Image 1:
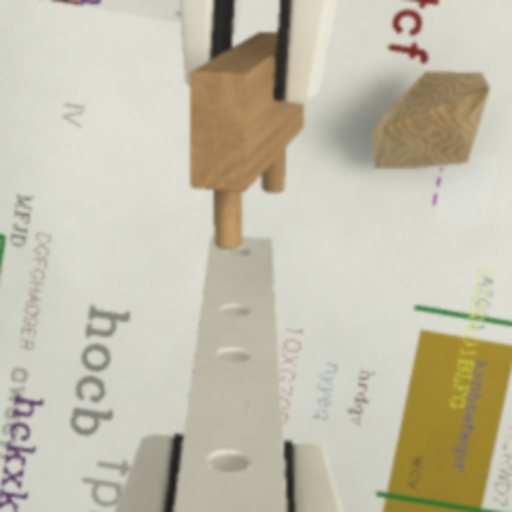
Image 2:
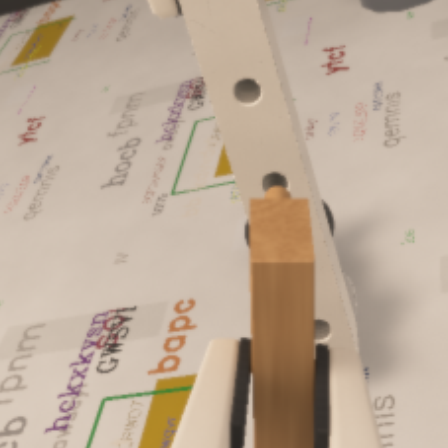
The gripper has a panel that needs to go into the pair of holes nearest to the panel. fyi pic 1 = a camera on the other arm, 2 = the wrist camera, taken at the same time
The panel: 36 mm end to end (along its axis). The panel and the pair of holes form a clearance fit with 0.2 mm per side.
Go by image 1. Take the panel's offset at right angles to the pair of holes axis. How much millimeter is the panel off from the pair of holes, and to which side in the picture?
2.6 mm to the right
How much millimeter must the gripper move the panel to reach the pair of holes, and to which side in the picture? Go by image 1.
2.6 mm to the left
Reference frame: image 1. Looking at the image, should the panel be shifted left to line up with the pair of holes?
Yes
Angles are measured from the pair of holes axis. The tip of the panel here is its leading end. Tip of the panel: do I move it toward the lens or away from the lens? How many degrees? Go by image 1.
Toward the lens, 2°
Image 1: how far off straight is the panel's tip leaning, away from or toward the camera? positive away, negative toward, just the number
+2°
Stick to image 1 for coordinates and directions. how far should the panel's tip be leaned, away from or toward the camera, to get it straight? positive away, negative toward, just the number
-2°
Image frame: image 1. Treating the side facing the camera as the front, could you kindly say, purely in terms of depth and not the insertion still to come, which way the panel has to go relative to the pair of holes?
Toward the back
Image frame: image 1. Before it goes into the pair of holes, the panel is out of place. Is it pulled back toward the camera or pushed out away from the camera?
Pulled back
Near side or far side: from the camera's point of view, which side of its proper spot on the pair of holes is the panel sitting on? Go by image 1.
Near side
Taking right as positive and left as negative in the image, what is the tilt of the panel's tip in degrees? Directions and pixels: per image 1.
2°
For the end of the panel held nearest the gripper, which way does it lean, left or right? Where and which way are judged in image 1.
left
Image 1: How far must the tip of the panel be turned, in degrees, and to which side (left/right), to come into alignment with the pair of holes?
2 degrees, left
